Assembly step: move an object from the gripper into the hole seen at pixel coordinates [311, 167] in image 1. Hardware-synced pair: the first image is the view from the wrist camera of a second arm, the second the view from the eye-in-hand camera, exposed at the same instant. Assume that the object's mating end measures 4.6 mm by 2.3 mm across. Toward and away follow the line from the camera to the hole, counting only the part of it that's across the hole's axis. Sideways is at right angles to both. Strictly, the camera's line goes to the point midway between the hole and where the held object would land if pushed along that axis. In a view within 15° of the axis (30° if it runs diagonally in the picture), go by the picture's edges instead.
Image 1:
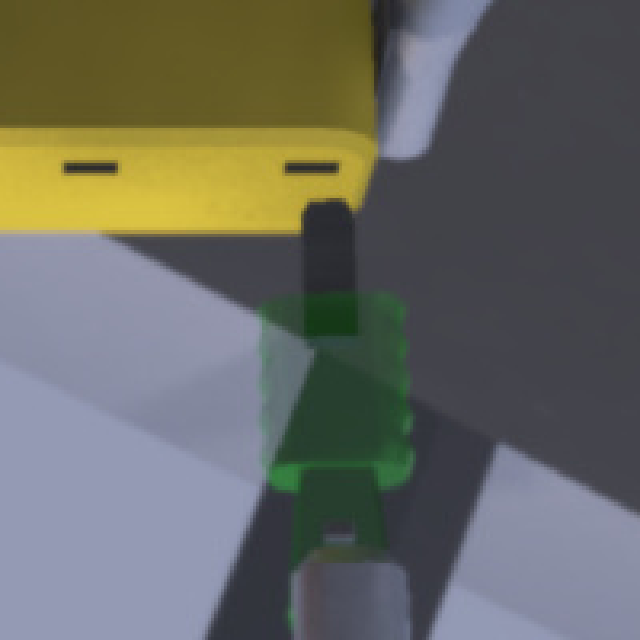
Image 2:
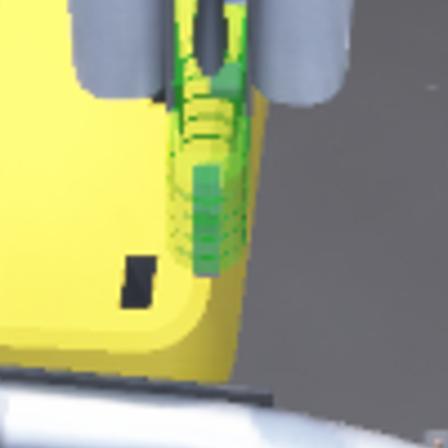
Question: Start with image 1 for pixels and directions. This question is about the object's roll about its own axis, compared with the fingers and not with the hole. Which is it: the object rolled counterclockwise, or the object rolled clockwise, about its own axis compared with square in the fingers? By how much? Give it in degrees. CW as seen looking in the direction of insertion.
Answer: 0°
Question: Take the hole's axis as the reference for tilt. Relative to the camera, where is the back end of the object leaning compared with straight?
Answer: Toward the camera
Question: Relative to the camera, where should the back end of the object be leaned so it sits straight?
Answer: Away from the camera
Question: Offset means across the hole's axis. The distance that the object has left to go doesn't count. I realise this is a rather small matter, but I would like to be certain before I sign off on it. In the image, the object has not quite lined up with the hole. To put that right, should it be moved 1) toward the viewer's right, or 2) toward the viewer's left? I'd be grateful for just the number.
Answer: 2
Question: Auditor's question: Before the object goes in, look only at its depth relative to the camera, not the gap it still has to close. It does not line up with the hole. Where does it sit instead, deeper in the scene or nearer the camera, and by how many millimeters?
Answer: Nearer the camera, 7.2 mm
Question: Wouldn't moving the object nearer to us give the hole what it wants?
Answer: No
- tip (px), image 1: [326, 203]
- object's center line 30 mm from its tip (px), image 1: [339, 523]
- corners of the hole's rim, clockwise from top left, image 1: [284, 161], [341, 161], [337, 173], [282, 173]
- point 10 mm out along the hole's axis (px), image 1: [314, 269]
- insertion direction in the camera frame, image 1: [0.00, -0.96, 0.30]
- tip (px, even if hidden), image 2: [206, 260]
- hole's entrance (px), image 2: [138, 282]
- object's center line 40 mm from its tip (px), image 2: [210, 22]
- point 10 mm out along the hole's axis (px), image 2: [115, 233]
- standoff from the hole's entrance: 6.4 mm
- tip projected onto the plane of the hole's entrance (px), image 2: [218, 290]
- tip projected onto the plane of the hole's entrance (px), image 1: [324, 136]
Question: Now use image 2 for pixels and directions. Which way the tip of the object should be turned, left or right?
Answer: It should be turned to the right.
